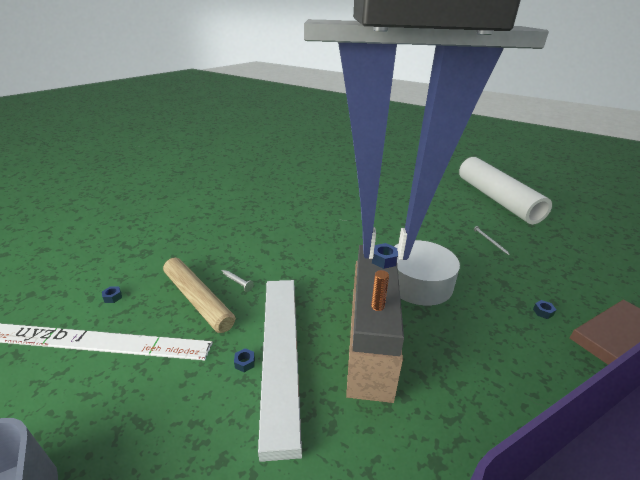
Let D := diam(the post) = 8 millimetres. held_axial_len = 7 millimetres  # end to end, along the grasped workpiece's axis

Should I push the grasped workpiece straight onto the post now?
Yes. It's lined up and straight, so push it straight on.
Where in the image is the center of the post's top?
(382, 274)
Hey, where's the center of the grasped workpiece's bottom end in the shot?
(383, 261)
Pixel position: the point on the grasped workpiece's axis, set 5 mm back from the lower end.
(385, 253)
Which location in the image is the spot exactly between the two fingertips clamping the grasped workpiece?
(385, 256)
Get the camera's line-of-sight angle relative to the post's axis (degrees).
52°
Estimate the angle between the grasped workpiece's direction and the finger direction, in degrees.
0°
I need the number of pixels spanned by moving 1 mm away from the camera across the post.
1.1
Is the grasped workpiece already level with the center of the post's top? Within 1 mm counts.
No
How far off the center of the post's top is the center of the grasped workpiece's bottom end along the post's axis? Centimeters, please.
0.91 cm
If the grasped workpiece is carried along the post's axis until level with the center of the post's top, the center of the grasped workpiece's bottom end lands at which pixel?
(382, 274)
